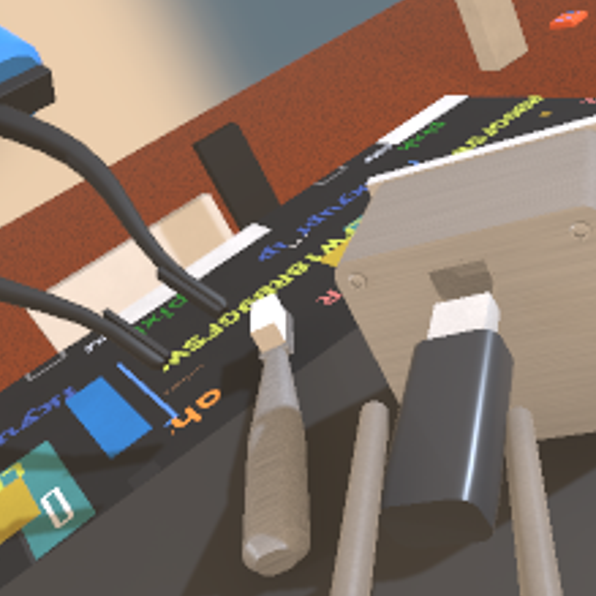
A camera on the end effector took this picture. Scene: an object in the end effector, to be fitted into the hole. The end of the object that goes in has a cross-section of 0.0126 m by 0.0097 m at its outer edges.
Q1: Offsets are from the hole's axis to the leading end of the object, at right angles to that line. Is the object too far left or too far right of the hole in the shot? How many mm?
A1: Right, 3.0 mm
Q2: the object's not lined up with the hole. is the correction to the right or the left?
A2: to the left
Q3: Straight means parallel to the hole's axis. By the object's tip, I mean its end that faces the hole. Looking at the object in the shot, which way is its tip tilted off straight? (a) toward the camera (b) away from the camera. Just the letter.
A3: a
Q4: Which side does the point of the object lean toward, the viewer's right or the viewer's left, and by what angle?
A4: The viewer's left, 2.8°
